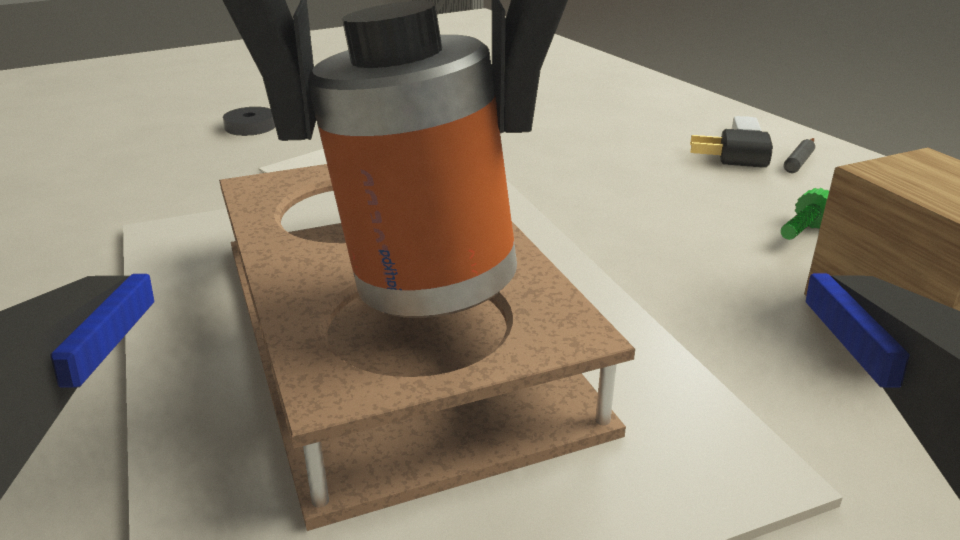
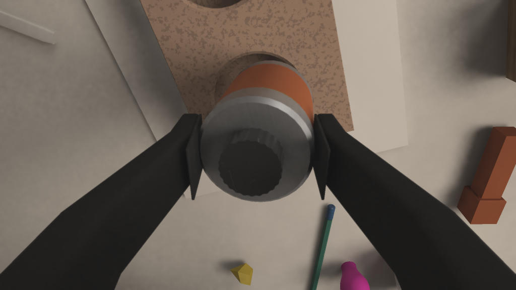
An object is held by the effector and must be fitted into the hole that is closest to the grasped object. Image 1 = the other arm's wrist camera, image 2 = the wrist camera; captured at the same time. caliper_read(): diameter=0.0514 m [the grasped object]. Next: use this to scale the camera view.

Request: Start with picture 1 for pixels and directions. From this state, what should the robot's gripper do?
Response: Tilt the object's rear end 8° right and 3° to the near side, pivoting on its leading end. Shift the object 7.3 mm left and 3.3 mm to the near side. Then push it straight in.
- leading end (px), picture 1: [438, 278]
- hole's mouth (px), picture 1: [416, 317]
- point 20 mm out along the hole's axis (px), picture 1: [414, 263]
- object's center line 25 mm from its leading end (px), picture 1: [424, 207]
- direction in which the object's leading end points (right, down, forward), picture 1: [0.14, 0.87, 0.47]
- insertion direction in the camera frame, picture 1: [0.00, 0.86, 0.51]
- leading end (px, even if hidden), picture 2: [270, 101]
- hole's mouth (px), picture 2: [258, 99]
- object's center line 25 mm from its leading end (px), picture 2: [265, 116]
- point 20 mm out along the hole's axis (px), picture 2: [258, 111]
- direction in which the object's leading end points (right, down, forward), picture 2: [0.13, -0.44, 0.89]
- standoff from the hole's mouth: 12.3 mm
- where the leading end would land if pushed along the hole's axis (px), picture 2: [269, 94]
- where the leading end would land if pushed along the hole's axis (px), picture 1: [439, 310]
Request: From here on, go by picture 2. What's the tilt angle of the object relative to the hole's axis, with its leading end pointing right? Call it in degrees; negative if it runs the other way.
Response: 7
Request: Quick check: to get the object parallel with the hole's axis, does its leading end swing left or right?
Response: left
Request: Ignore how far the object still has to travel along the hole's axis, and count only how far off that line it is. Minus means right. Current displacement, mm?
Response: -7.5 mm
